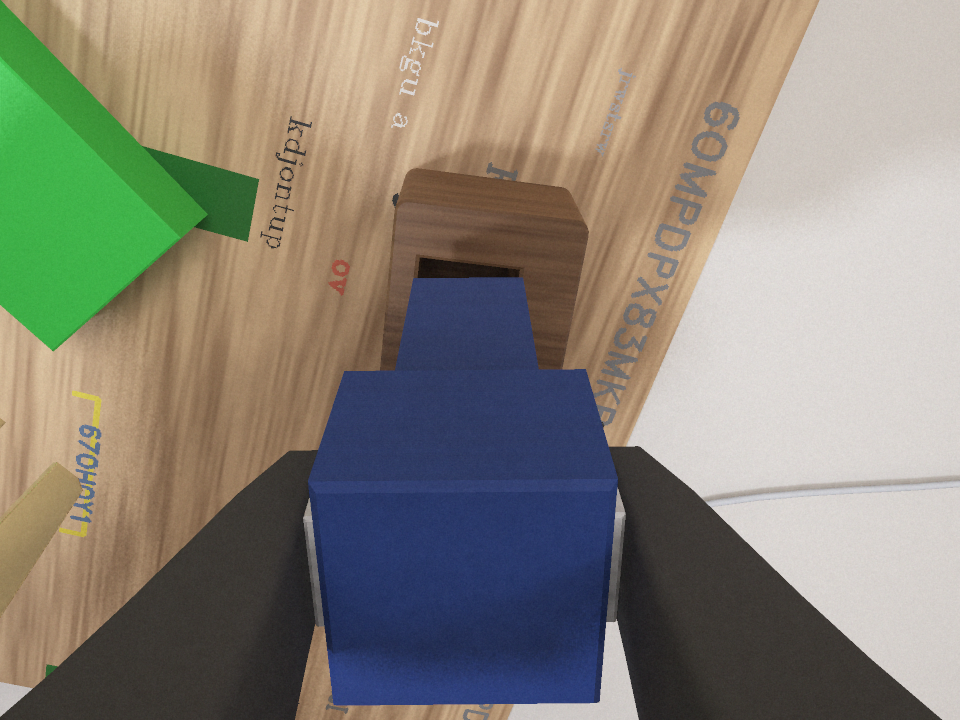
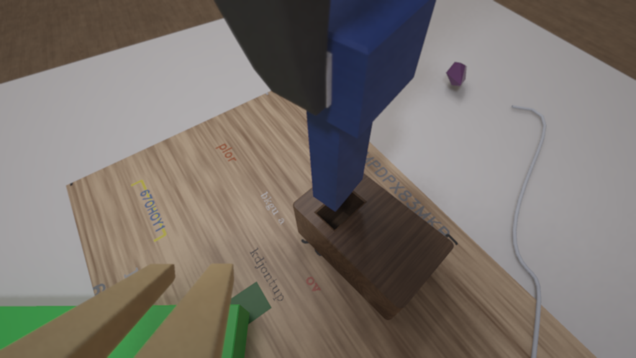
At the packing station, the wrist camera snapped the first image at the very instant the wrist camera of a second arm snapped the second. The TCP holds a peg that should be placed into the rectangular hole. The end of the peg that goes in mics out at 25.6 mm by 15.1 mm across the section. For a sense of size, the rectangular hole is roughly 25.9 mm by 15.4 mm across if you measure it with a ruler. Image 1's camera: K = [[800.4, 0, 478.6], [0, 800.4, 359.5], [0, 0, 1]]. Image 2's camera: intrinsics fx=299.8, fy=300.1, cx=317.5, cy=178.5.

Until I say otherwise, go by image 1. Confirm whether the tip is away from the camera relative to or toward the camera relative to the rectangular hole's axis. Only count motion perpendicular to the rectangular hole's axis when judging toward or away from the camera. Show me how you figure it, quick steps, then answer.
Image 1: tip at [468, 306], rectangular hole at [466, 292]
Image 2: tip at [338, 188], rectangular hole at [340, 206]
Let g be the gap along the axis, d the offset away from image 1's camera, and s the offset to the right in image 1
s ≈ 0.6 mm
In image 1 it looks 3.3 mm out along the axis: 0.35 g + 0.94 d = 3.3
In image 2 it looks 10.1 mm out along the axis: 0.47 g - 0.47 d + 0.74 s = 10.1
Solving: g = 17.5 mm, d = -3.0 mm
Answer: toward
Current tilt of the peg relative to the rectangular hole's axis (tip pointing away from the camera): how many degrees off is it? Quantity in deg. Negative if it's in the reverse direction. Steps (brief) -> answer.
If it were straight, the peg would be seen about 21° from end-on
It's seen about 22° from end-on
Its tail end leans 22 - 21 = 1° away from the camera, so its tip points toward the camera
Answer: -1
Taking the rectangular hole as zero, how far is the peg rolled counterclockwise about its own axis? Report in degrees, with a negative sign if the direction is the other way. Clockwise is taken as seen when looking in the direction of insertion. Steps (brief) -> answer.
Across its tip, its midline runs from [417, 307] to [519, 306]
Matched to the rectangular hole, that would run from [417, 300] to [518, 313]
So it's rolled about 8° counterclockwise
Answer: 8
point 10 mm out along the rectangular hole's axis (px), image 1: [466, 307]
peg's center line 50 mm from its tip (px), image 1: [467, 408]
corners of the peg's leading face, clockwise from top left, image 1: [416, 279], [520, 279], [519, 333], [418, 333]
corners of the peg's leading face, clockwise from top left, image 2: [340, 167], [360, 180], [335, 210], [314, 196]
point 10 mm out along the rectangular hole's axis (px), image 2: [341, 198]
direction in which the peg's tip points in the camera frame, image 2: [0.03, 0.55, 0.84]
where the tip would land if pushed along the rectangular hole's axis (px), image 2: [337, 203]
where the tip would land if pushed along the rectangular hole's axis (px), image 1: [468, 282]
